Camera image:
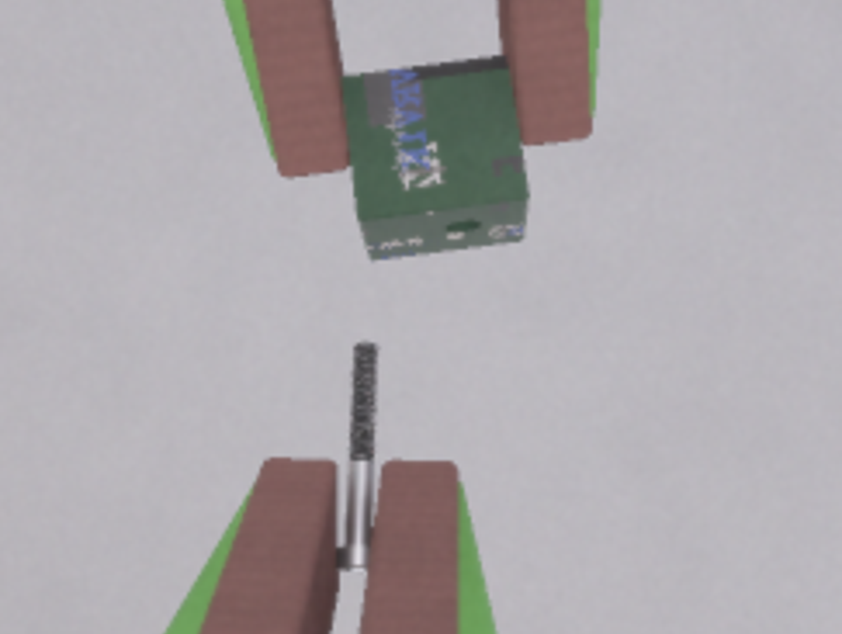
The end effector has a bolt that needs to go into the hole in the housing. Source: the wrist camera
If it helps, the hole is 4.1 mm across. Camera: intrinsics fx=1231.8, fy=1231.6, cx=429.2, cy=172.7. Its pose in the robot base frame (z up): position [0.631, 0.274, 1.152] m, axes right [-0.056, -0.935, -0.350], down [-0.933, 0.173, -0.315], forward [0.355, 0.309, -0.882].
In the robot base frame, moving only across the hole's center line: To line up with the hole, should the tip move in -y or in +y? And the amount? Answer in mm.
-y, 13 mm

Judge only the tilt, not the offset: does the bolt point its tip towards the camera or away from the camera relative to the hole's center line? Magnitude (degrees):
Away, 5 deg

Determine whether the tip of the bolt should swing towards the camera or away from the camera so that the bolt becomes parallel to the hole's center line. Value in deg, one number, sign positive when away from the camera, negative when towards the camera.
-5

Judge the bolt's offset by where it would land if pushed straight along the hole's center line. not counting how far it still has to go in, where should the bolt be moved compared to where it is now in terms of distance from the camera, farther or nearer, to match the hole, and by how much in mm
nearer, 4 mm

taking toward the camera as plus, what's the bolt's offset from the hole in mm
-4 mm

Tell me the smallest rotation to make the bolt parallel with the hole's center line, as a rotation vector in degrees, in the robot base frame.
[0, -7, 6]

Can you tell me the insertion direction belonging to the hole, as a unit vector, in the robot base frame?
[1.00, 0.06, 0.04]

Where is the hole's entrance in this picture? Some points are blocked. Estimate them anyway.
(463, 226)

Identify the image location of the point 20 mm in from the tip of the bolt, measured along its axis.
(358, 529)

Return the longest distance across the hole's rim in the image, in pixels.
36 px

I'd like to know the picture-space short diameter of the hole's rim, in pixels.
11 px

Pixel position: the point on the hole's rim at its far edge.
(463, 232)

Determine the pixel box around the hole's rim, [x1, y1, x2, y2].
[445, 220, 481, 232]

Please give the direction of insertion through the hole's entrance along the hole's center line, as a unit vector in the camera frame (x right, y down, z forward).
[-0.13, -0.93, 0.34]

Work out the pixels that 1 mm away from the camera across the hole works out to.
2.7

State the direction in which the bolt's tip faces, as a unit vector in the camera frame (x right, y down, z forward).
[0.02, -0.91, 0.42]

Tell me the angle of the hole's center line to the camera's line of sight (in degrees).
73 deg

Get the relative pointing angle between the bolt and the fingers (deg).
56 deg

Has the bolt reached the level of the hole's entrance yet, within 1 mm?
No

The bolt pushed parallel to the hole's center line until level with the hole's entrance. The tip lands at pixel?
(355, 249)

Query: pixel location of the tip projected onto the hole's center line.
(477, 324)
